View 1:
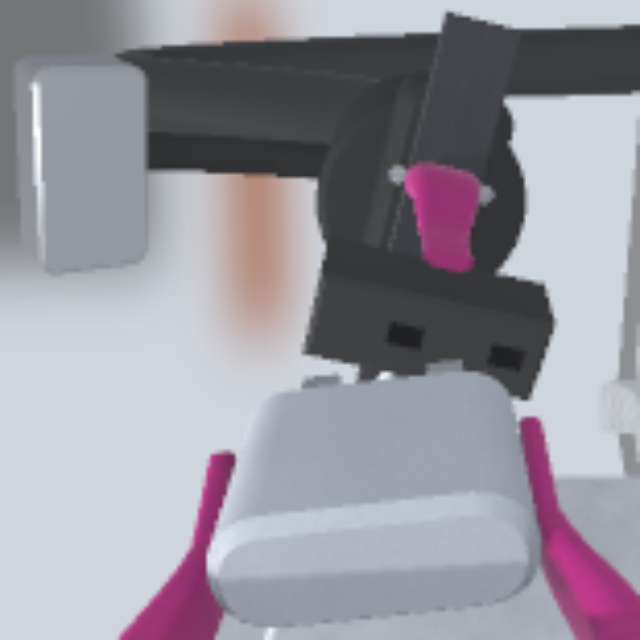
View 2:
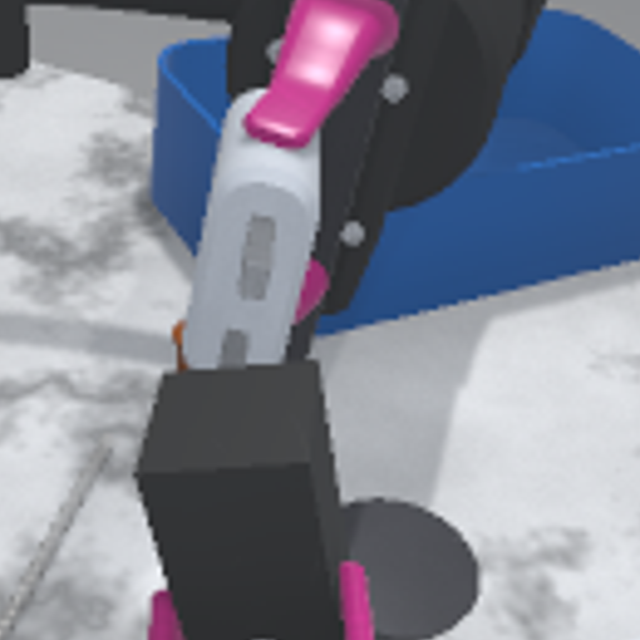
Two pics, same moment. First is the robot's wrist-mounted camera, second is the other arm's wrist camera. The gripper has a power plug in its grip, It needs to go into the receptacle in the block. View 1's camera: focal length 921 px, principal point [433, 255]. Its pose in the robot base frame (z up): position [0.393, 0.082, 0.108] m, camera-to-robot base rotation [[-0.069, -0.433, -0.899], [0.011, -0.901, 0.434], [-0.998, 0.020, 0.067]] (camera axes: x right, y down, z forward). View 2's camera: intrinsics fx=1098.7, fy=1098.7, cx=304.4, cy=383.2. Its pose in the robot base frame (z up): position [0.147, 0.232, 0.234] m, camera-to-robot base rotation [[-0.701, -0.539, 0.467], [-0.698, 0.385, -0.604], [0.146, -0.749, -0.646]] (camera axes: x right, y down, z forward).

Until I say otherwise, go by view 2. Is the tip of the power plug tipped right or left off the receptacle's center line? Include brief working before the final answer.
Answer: Tip at [240, 342]
50 mm back along its center line: [257, 195]
If it were straight, that would be at [269, 195]
The difference has a component of 11.5 px left
At about 5.26 px/mm, that's 11.5 / 5.26 = 2.2 mm
Its back end leans asin(2.2 / 50) = 3° that way, so its tip points right
=> right
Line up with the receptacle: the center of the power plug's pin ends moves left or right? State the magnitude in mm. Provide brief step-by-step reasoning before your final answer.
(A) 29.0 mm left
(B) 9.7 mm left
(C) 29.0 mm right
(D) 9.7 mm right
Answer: Tip at [240, 342], receptacle at [277, 540]
Gap along the axis ≈ 27.4 mm
Pushed straight in, it lands at [218, 457]
Its miss has a component of 70.9 px left
Scale that way ≈ 7.28 px/mm
Offset = 70.9 / 7.28 = 9.7 mm
=> D
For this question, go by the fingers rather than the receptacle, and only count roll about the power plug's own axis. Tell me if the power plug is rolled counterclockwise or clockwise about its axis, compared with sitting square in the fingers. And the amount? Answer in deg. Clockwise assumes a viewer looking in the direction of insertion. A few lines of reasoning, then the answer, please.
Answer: Across its tip, its midline runs from [228, 339] to [253, 344]
Square in the fingers, that would run from [228, 339] to [253, 344]
So it's rolled about 0°
=> 0 deg
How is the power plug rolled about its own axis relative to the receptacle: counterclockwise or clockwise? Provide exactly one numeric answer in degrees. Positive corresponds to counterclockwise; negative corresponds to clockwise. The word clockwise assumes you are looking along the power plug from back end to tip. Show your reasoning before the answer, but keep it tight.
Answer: Across its tip, its midline runs from [228, 339] to [253, 344]
Matched to the receptacle, that would run from [228, 343] to [253, 341]
So it's rolled about 21° counterclockwise
=> 21
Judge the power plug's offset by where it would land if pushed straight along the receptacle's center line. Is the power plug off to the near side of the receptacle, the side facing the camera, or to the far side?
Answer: near
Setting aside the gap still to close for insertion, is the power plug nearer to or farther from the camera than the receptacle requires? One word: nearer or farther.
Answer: nearer
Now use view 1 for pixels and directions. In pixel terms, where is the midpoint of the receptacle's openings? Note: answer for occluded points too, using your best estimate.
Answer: [456, 347]
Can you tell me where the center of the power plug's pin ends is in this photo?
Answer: [384, 377]
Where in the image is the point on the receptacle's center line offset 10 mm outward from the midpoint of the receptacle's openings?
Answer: [458, 371]
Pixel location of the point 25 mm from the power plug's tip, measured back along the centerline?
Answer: [380, 455]
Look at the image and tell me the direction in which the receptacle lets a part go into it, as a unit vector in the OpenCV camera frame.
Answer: [-0.02, -0.40, 0.92]
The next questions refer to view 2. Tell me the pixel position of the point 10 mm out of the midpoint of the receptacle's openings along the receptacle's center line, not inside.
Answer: [283, 492]
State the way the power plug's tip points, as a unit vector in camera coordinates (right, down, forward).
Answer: [-0.02, 0.59, -0.81]
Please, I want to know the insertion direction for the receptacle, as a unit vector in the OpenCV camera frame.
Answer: [-0.06, 0.59, -0.81]
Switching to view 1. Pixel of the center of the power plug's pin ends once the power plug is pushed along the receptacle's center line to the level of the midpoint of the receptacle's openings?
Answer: [388, 308]
